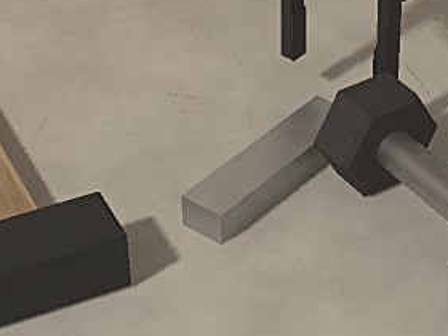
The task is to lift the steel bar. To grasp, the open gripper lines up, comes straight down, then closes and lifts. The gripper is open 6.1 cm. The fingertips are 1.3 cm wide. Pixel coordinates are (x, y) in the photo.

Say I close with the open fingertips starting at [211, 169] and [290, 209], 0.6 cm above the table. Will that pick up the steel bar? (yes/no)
yes
